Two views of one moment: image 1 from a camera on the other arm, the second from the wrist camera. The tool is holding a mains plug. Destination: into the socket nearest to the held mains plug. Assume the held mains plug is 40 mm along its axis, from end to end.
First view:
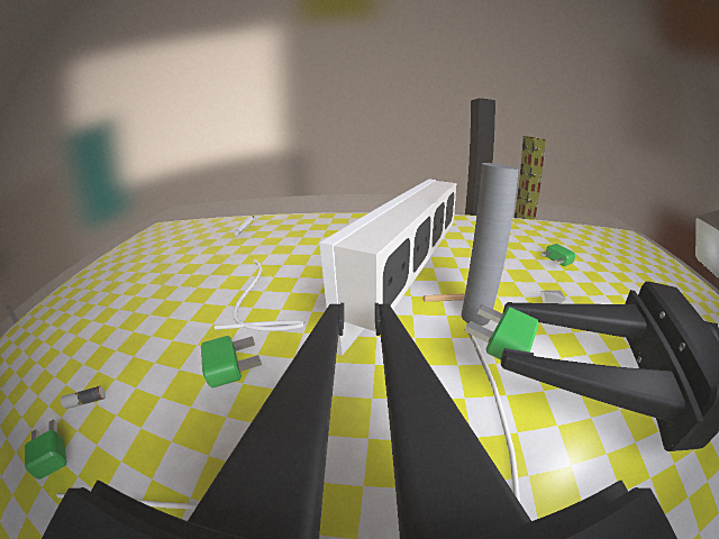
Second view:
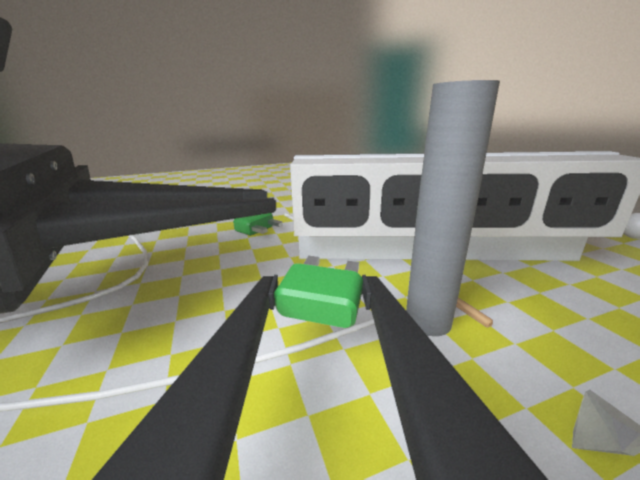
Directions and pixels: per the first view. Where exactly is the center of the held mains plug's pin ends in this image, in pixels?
(473, 316)
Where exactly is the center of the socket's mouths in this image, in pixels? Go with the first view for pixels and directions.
(397, 273)
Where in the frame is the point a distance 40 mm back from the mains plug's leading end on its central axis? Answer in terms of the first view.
(530, 344)
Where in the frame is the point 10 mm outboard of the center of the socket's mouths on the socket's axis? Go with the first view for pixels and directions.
(412, 276)
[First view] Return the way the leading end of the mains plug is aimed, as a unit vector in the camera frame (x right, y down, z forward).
[-0.76, -0.37, 0.54]
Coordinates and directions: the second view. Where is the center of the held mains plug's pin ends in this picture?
(333, 261)
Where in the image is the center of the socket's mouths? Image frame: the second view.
(335, 202)
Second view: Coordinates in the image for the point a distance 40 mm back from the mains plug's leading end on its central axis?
(312, 310)
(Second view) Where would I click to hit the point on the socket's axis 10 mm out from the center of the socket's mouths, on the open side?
(335, 206)
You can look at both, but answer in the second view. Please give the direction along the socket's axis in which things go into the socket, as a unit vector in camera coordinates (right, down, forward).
[0.06, -0.40, 0.91]
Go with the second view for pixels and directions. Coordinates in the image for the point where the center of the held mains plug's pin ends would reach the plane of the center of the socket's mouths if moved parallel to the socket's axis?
(334, 226)
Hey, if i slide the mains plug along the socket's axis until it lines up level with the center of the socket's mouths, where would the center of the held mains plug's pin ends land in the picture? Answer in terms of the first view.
(396, 297)
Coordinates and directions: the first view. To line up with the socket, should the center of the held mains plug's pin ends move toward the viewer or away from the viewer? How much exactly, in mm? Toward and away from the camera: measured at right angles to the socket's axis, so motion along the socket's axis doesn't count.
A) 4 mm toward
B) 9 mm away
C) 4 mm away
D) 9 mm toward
D
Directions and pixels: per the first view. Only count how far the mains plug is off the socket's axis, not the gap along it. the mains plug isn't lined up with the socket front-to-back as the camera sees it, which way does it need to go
forward, toward the camera
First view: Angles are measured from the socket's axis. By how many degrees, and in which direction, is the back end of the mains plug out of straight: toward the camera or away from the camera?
7°, toward the camera
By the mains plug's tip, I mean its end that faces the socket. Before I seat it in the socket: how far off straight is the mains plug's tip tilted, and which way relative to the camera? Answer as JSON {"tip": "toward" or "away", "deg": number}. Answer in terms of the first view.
{"tip": "away", "deg": 7}
